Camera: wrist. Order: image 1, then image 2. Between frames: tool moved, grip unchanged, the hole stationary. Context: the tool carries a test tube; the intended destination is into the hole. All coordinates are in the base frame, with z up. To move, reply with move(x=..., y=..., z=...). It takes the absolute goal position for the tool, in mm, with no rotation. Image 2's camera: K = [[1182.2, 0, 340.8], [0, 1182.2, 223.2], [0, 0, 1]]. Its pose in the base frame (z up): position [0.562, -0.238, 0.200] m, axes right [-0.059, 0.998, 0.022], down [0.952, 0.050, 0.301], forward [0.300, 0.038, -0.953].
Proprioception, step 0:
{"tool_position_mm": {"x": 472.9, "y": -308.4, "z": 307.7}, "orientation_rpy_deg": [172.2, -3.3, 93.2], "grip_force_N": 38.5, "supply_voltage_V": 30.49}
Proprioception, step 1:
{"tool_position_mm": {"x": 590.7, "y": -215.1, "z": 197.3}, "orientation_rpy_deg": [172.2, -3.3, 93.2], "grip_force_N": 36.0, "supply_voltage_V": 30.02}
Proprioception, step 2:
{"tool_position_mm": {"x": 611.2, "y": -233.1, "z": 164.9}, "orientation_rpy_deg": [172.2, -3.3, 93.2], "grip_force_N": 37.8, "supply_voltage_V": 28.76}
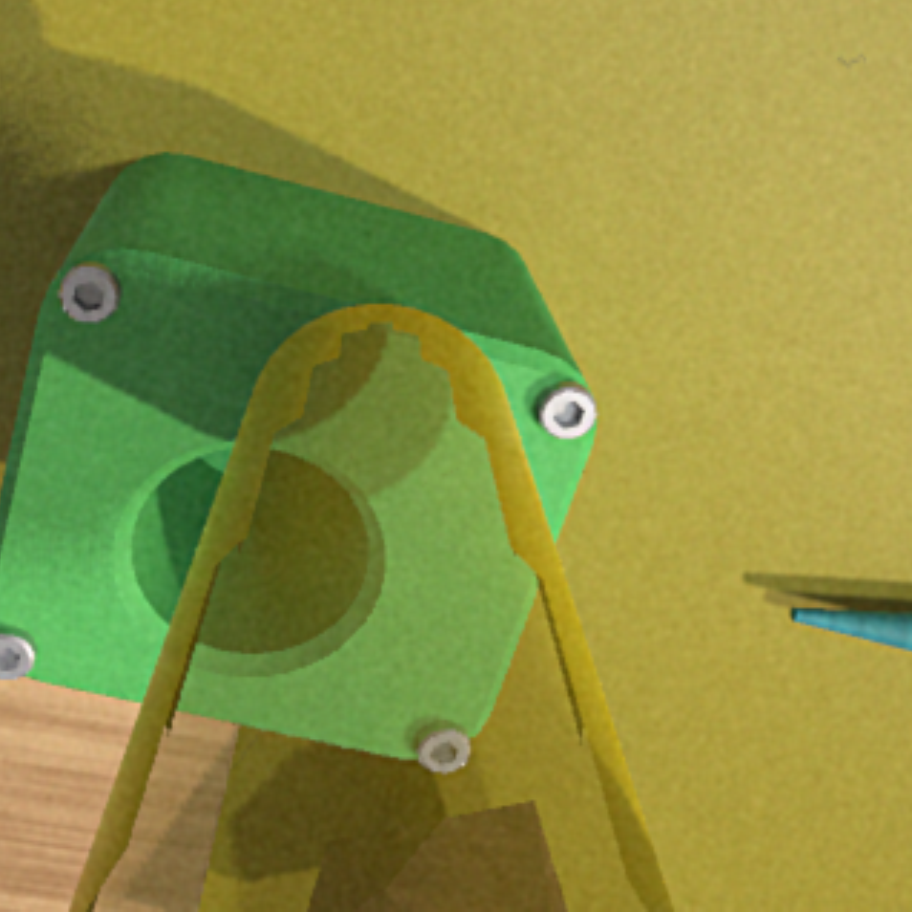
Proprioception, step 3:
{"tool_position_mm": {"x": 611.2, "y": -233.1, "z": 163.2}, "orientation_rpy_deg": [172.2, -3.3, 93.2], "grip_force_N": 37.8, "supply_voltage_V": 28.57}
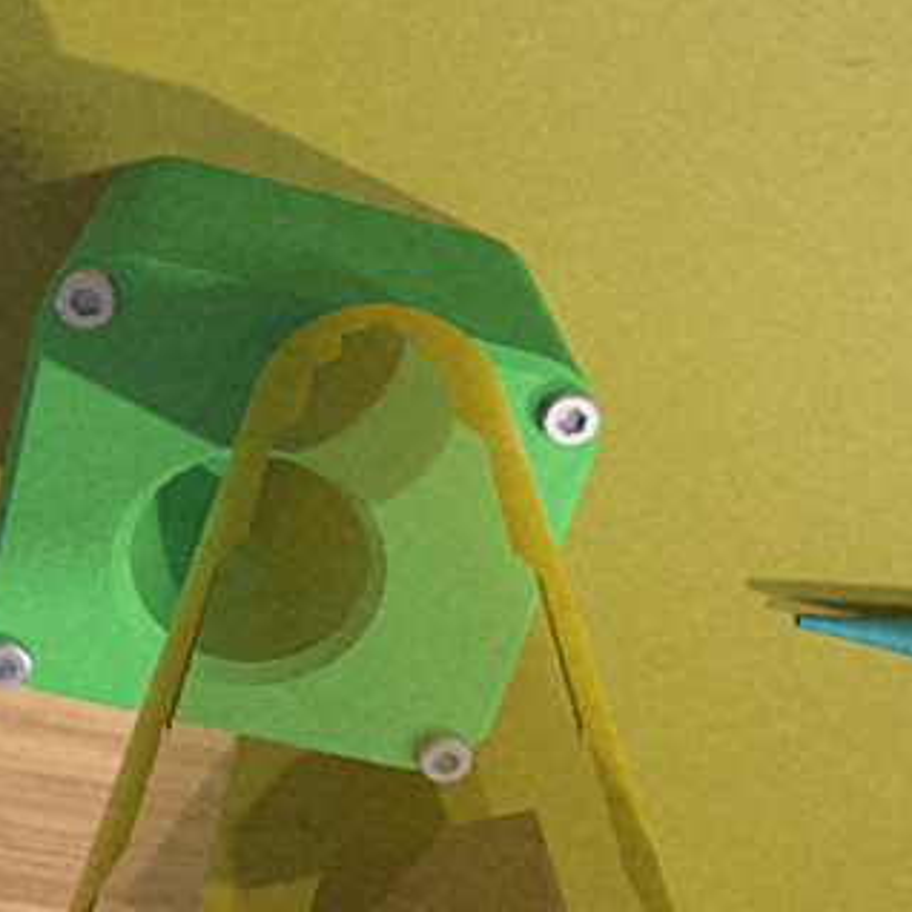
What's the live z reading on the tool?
163.2 mm

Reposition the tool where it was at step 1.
move(x=590.7, y=-215.1, z=197.3)
